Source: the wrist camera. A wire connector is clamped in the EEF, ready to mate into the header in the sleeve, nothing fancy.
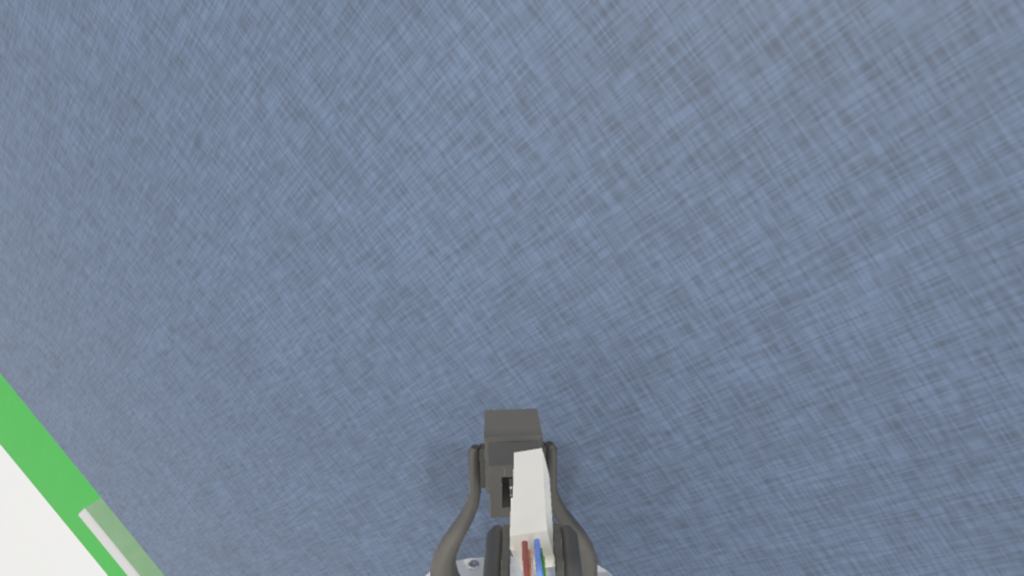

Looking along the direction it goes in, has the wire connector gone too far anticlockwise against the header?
Yes
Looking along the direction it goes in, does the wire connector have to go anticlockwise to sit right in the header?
No
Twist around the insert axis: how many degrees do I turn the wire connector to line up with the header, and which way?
12°, clockwise
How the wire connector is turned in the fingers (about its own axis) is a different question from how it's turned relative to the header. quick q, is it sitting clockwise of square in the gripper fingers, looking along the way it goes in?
no
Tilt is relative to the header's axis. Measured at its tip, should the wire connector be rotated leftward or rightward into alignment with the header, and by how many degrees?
Leftward, 5°
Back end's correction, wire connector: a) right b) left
a
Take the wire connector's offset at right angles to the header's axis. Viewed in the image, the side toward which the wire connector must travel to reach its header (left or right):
Left
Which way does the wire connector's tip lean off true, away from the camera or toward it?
Toward
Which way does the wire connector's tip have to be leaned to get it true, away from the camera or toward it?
Away
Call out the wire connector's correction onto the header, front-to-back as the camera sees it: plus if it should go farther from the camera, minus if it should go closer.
+12 mm
